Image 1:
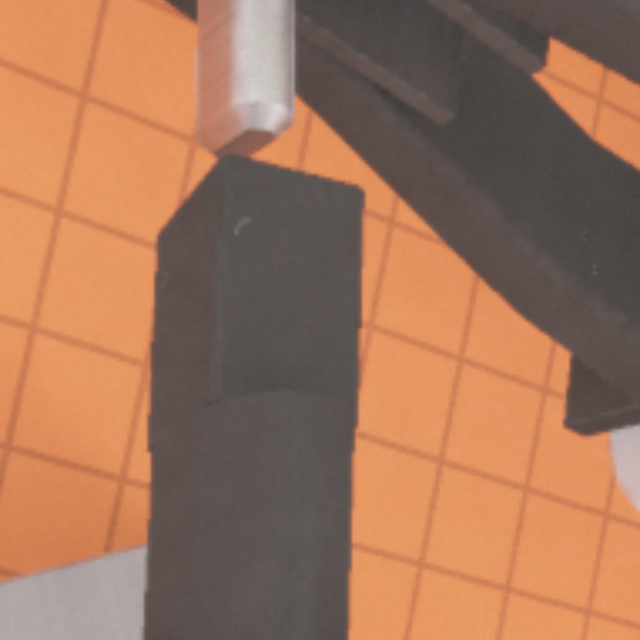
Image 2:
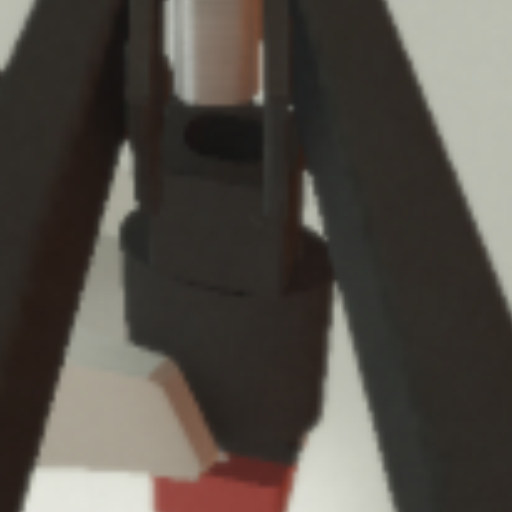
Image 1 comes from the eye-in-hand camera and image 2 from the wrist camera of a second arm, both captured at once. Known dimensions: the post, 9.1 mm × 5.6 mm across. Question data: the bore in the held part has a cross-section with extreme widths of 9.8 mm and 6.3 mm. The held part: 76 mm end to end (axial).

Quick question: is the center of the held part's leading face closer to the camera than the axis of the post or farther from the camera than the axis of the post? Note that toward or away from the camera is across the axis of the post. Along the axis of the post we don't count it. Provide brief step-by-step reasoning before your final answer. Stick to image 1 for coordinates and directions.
Image 1: leading end at [256, 211], post at [244, 146]
Image 2: leading end at [229, 137], post at [217, 94]
Let g be the gap along the axis, d the offset away from image 1's camera, and s the offset to the right in image 1
s ≈ 1.0 mm
In image 1 it looks 4.8 mm out along the axis: 0.9 g + 0.44 d = 4.8
In image 2 it looks 1.2 mm across the axis (right is positive): 0.79 d - 0.61 s = 1.2
Solving: g = 4.2 mm, d = 2.3 mm
Answer: farther

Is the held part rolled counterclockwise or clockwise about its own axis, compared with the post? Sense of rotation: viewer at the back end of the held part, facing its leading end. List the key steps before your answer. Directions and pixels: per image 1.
Across its leading end, its midline runs from [186, 194] to [323, 226]
Matched to the post, that would run from [194, 187] to [314, 233]
So it's rolled about 13° counterclockwise
Answer: counterclockwise

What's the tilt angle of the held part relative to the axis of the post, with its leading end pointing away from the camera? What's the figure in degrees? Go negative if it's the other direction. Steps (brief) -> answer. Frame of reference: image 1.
Leading end at [256, 211]
30 mm back along its center line: [242, 582]
If it were straight, that would be at [253, 584]
The difference has a component of 2.1 px closer to the camera
At about 1.65 px/mm, that's 2.1 / 1.65 = 1.3 mm
Its back end leans asin(1.3 / 30) = 2° that way, so its leading end points farther from the camera
Answer: +2

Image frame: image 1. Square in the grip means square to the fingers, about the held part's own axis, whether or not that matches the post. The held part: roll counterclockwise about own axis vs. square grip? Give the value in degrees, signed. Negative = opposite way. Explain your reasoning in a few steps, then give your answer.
Across its leading end, its midline runs from [186, 194] to [323, 226]
Square in the fingers, that would run from [181, 210] to [331, 211]
So it's rolled about 26° clockwise
Answer: -26

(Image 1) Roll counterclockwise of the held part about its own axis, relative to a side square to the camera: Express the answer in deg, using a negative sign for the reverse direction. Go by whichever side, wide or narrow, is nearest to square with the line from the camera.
-23
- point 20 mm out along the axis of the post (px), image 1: [241, 397]
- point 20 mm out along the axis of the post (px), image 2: [219, 221]
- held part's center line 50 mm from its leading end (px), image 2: [226, 393]
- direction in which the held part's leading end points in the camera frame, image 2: [0.02, -0.77, -0.63]
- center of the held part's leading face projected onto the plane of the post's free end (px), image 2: [229, 109]
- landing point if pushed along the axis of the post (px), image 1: [256, 159]

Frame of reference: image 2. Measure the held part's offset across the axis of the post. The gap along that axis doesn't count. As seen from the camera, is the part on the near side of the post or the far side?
near

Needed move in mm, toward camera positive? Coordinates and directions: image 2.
-2.2 mm

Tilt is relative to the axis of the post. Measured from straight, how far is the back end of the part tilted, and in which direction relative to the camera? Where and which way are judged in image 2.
3°, away from the camera

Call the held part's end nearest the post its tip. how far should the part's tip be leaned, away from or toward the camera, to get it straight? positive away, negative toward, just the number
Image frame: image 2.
+3°
